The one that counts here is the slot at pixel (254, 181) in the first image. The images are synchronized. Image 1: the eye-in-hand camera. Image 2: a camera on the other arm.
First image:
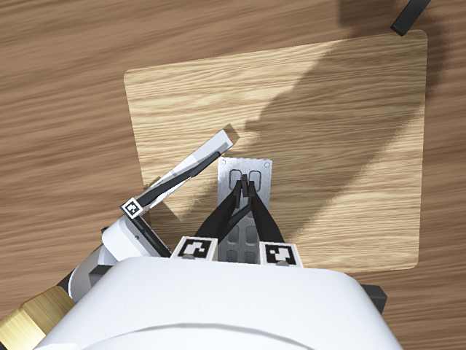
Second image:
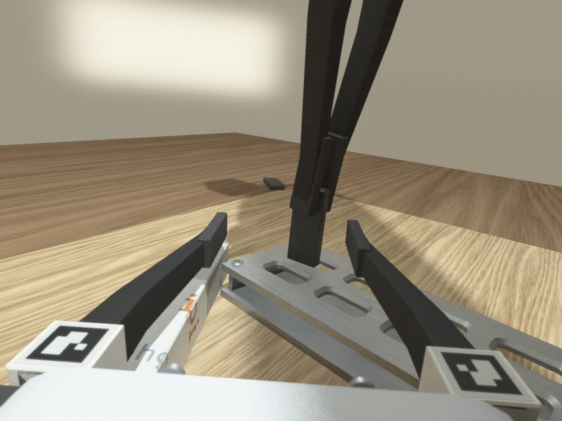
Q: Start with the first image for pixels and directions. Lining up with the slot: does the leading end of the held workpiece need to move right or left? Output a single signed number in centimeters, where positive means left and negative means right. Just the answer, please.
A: -1.04
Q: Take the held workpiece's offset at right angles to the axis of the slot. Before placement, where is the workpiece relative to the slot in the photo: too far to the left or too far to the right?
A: It's too far to the left.
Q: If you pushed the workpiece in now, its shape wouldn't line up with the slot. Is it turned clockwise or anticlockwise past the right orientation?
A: It's turned anticlockwise past it.
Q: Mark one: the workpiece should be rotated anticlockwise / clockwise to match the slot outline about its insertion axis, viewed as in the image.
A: clockwise
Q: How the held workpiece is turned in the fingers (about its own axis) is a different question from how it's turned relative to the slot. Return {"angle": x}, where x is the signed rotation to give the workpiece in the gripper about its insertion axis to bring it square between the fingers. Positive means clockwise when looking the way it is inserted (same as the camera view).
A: {"angle": 11}
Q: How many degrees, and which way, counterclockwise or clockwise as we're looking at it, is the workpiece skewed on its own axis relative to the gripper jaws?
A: 11 degrees counterclockwise
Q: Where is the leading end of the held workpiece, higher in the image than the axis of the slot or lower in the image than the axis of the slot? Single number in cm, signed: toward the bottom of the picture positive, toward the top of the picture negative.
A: -0.07
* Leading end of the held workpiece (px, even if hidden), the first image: (245, 181)
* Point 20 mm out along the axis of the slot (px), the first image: (255, 184)
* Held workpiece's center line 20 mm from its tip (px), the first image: (245, 184)
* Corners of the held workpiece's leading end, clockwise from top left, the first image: (242, 174), (246, 174), (248, 187), (244, 187)
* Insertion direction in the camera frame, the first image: [0.04, -0.16, 0.99]
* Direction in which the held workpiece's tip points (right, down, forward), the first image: [0.04, -0.16, 0.99]
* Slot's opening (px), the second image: (315, 260)
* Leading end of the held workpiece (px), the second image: (302, 262)
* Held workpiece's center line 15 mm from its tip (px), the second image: (306, 235)
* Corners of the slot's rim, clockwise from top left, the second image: (292, 255), (306, 251), (338, 265), (325, 271)
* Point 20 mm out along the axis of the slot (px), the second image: (320, 225)
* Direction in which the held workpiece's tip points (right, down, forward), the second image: [-0.10, 0.95, 0.29]
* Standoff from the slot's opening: 0.19 cm
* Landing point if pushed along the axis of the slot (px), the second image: (302, 265)
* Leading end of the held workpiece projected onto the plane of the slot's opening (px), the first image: (245, 180)
